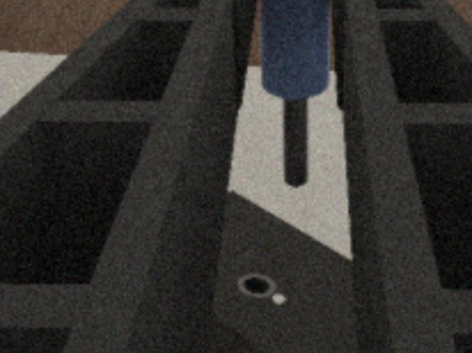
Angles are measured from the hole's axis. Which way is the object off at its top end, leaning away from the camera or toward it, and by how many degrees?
Toward the camera, 9°

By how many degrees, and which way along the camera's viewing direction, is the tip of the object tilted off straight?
9° away from the camera

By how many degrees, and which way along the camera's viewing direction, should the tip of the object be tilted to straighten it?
9° toward the camera

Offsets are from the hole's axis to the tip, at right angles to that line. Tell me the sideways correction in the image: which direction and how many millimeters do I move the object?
Left, 4.5 mm

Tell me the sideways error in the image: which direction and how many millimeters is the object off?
Right, 4.5 mm

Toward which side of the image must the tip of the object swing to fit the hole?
Left

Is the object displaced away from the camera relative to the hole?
No

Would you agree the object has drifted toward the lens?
Yes
